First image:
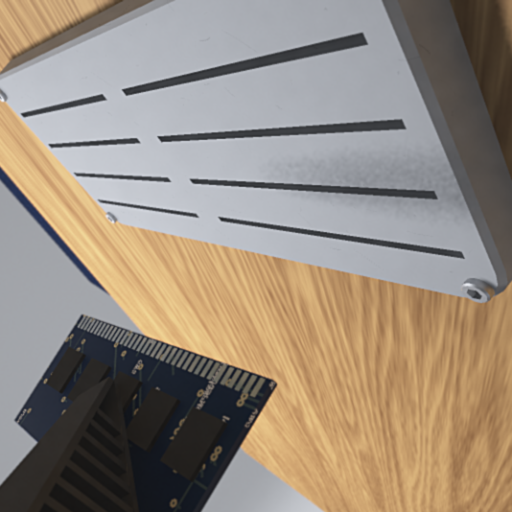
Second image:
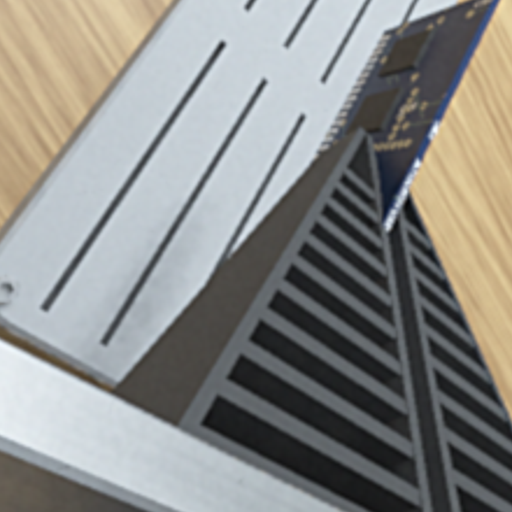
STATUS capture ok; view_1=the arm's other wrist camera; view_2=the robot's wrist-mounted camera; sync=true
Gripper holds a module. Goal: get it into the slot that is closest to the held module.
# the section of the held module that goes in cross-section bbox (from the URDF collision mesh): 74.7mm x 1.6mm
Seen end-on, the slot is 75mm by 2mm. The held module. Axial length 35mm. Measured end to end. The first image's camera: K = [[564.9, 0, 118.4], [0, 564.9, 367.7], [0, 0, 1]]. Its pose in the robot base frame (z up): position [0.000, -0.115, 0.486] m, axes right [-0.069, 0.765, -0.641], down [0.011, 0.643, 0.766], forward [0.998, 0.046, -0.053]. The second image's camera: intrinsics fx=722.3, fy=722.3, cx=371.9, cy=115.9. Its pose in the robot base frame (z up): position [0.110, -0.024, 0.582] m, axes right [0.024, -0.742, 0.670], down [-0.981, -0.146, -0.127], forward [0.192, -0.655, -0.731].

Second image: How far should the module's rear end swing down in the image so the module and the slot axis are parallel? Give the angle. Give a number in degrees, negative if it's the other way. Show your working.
Leading end at (305, 178)
30 mm back along its center line: (396, 169)
If it were straight, that would be at (415, 167)
The difference has a component of 0.8 px down in the image
At about 6.22 px/mm, that's 0.8 / 6.22 = 0.1 mm
Its rear end leans asin(0.1 / 30) = 0° that way
Answer: 0
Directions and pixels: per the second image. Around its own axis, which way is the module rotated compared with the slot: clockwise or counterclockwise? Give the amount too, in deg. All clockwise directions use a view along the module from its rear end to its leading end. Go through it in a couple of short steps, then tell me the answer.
Across its leading end, its midline runs from (208, 352) to (383, 38)
Matched to the slot, that would run from (204, 350) to (386, 41)
So it's rolled about 1° counterclockwise
Answer: 1° counterclockwise
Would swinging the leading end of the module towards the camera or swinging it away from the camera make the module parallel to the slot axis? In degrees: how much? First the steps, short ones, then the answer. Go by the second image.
If it were straight, the module would be seen about 37° from end-on
It's seen about 29° from end-on
Its rear end leans 37 - 29 = 8° towards the camera, so its leading end points away from the camera
Answer: 8° towards
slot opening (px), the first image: (282, 186)
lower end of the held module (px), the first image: (155, 340)
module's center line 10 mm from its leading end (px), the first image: (131, 378)
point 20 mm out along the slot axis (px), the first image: (226, 254)
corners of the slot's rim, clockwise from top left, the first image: (191, 178), (427, 190), (431, 199), (195, 183)
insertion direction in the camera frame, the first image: [0.64, -0.77, 0.05]
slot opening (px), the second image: (193, 197)
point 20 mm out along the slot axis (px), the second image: (237, 193)
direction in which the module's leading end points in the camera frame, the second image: [-0.56, 0.12, 0.82]
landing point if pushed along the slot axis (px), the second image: (192, 190)
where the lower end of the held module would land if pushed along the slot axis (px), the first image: (281, 189)
